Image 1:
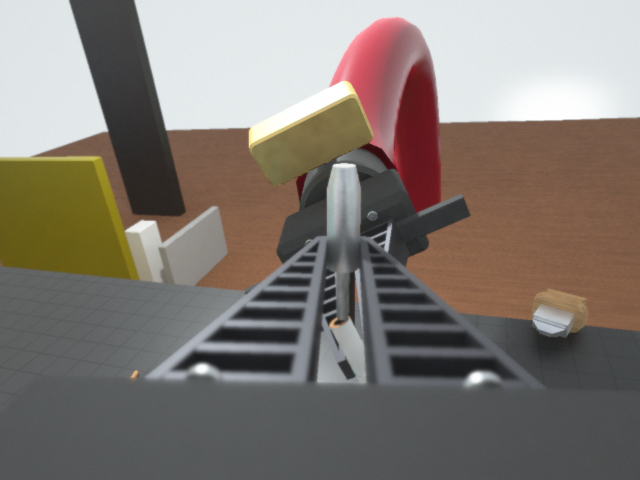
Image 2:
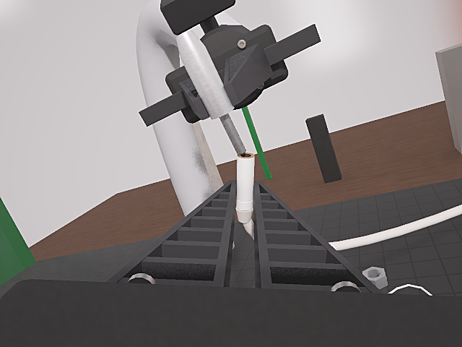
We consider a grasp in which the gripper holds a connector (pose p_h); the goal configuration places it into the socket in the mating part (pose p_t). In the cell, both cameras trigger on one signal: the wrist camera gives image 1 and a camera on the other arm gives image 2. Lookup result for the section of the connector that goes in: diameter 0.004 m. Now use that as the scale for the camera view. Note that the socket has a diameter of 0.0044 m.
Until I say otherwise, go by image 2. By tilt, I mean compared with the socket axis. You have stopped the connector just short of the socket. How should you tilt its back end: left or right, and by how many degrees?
Right, 26°

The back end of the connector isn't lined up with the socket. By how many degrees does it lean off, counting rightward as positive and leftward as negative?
-26°

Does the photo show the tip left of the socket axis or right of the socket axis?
left

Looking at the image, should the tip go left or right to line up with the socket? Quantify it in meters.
0.0014 m right
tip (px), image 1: (342, 318)
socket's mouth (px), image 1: (339, 321)
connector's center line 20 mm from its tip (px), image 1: (343, 260)
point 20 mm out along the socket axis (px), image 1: (312, 269)
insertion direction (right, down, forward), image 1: [0.44, 0.86, 0.25]
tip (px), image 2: (242, 153)
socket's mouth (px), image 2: (245, 155)
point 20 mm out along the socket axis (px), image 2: (246, 106)
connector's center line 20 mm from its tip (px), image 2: (220, 108)
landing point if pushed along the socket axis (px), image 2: (242, 155)
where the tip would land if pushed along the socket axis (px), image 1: (343, 320)

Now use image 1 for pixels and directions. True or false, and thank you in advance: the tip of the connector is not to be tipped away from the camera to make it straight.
True

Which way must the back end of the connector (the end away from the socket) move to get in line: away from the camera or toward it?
Away from the camera
